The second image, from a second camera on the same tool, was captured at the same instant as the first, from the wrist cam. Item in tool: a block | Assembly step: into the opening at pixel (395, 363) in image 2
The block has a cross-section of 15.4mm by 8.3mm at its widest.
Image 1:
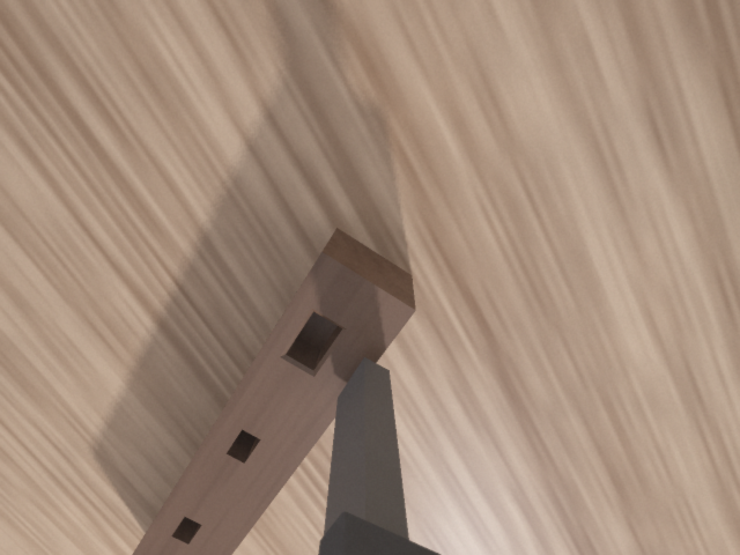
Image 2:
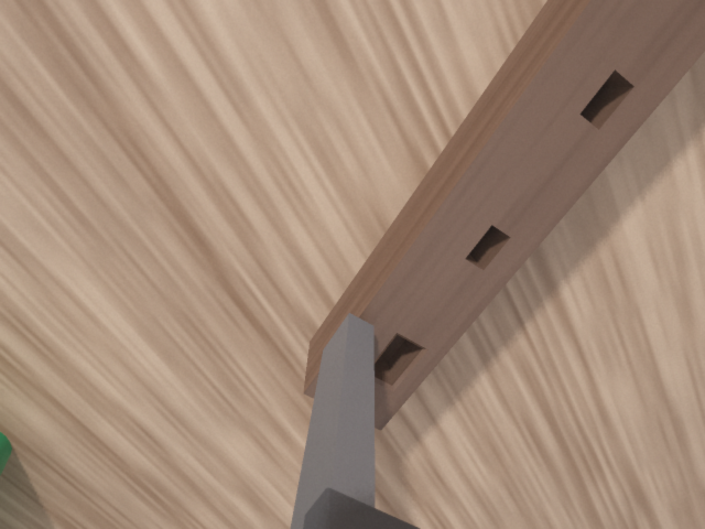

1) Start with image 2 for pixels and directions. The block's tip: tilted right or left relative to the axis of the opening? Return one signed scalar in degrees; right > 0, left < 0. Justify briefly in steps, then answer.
Tip at [348, 336]
30 mm back along its center line: [341, 411]
If it were straight, that would be at [350, 408]
The difference has a component of 10.3 px left
At about 4.36 px/mm, that's 10.3 / 4.36 = 2.4 mm
Its back end leans asin(2.4 / 30) = 5° that way, so its tip points right
Answer: 5

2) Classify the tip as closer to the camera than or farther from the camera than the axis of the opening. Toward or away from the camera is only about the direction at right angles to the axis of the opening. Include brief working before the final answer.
Image 2: tip at [348, 336], opening at [395, 363]
Image 1: tip at [363, 382], opening at [312, 343]
Let g be the gap along the axis, d the offset away from image 2's camera, and s the offset to the right in image 2
s ≈ -13.1 mm
In image 2 it looks -10.2 mm out along the axis: 0.6 g + 0.79 d + 0.07 s = -10.2
In image 1 it looks 5.3 mm out along the axis: 0.5 g - 0.76 d + 0.42 s = 5.3
Solving: g = 1.7 mm, d = -13.1 mm
Answer: Closer

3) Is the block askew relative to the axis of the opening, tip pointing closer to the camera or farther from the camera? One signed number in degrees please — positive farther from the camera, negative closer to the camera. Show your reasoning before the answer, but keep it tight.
If it were straight, the block would be seen about 33° from end-on
It's seen about 35° from end-on
Its back end leans 35 - 33 = 2° farther from the camera, so its tip points closer to the camera
Answer: -2

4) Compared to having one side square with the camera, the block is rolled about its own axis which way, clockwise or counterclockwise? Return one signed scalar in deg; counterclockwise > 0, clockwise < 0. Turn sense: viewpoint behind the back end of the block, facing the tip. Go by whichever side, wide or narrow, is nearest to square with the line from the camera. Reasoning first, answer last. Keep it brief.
Across its tip, its midline runs from [338, 331] to [357, 341]
Square to the camera, that would run from [337, 335] to [359, 337]
So it's rolled about 26° clockwise
Answer: -26

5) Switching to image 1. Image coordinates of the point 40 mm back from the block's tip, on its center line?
[363, 489]

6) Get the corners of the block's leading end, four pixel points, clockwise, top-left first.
[365, 359], [384, 369], [360, 404], [342, 394]

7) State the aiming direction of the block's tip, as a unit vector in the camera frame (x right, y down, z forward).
[-0.02, -0.30, 0.95]

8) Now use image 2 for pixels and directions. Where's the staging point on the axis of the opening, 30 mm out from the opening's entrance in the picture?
[410, 438]

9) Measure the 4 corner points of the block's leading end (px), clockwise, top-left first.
[350, 314], [369, 325], [346, 356], [327, 347]

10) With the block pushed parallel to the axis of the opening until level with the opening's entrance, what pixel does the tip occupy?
[348, 333]

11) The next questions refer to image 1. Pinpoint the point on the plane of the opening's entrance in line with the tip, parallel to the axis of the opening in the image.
[363, 378]

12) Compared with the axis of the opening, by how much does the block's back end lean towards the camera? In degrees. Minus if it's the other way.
3

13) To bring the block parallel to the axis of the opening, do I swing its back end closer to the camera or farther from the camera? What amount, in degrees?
Farther, 3 degrees
